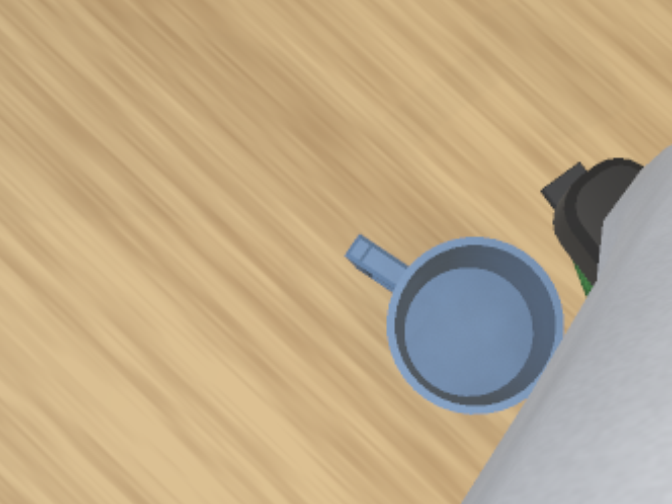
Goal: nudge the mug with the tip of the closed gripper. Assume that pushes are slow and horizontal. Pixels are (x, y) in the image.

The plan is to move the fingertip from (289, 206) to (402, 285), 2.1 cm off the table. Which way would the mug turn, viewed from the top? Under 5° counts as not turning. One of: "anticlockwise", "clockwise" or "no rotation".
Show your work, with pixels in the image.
In the image, it goes mostly right.
The center of mass is at (460, 322).
The push's line passes through the center of mass.
Pushing right, through the center of mass, slides it with almost no turn.
Answer: no rotation
